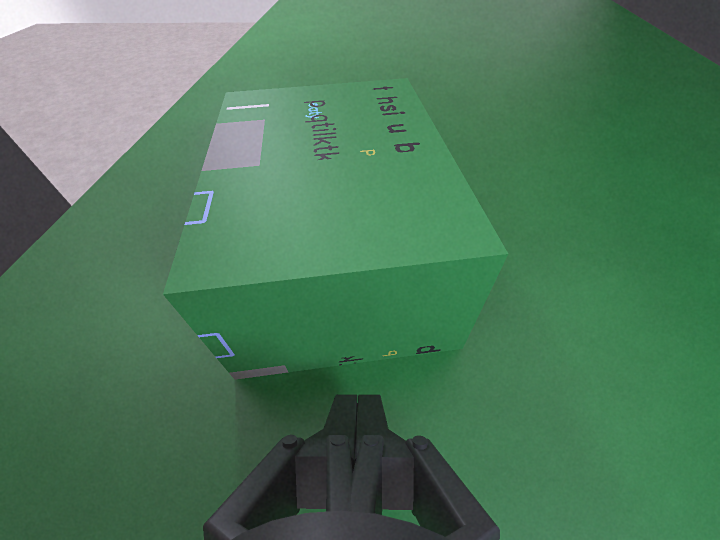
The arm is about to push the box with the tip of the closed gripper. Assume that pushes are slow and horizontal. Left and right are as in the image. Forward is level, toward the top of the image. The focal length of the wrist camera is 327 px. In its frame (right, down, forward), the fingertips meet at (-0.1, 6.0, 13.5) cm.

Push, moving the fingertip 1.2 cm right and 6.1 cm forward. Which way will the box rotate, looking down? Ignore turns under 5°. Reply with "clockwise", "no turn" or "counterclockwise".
counterclockwise
